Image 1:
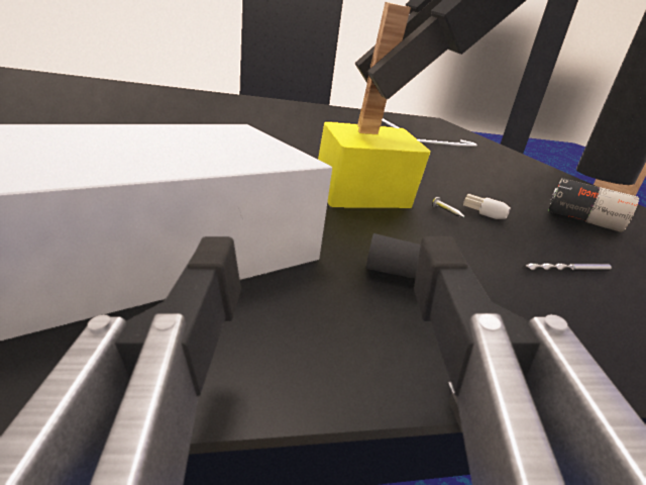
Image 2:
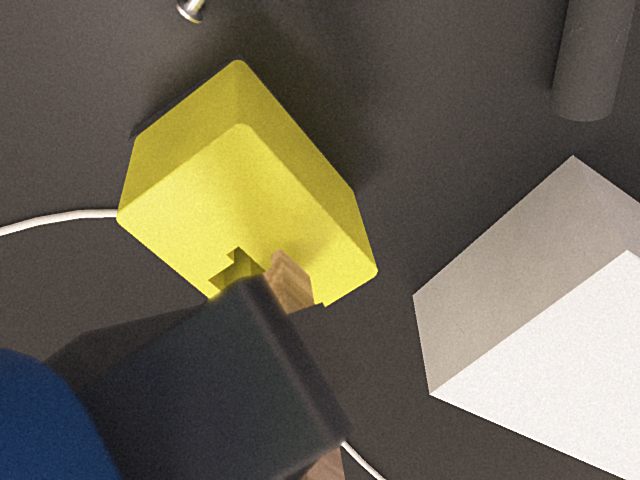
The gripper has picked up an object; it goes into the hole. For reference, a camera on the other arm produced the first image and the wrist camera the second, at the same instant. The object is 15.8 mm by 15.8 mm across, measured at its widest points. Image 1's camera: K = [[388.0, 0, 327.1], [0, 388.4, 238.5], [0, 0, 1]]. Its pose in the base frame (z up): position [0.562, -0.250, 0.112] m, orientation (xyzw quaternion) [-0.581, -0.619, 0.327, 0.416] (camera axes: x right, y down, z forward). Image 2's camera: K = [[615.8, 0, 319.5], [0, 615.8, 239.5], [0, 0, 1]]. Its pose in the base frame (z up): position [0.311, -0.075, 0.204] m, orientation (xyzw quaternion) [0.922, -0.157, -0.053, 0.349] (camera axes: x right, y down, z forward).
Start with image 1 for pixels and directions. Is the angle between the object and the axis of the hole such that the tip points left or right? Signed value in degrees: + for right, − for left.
0
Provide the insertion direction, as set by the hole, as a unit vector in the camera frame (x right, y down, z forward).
[-0.17, 0.82, 0.55]
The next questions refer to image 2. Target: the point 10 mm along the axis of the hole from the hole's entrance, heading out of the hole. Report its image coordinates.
(236, 294)
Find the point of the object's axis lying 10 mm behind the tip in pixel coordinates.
(278, 295)
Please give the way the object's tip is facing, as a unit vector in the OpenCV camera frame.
[-0.12, -0.59, 0.79]
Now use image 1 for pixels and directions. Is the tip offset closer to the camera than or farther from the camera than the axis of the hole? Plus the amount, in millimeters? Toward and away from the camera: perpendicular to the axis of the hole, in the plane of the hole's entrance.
14 mm closer
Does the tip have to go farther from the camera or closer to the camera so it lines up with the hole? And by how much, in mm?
14 mm farther
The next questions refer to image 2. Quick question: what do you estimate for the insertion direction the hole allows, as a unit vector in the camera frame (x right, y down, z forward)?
[-0.12, -0.59, 0.79]
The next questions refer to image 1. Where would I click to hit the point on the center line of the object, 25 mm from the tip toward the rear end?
(372, 97)
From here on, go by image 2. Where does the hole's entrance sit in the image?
(235, 274)
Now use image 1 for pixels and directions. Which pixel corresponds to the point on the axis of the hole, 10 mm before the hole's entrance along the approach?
(368, 118)
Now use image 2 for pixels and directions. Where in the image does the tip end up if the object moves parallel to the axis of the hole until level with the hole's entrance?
(275, 266)
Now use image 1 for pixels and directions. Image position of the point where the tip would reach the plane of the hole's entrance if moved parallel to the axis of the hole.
(364, 135)
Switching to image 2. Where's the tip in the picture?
(276, 275)
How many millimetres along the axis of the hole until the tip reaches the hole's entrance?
4 mm
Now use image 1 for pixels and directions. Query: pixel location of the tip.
(365, 130)
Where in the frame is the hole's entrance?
(365, 130)
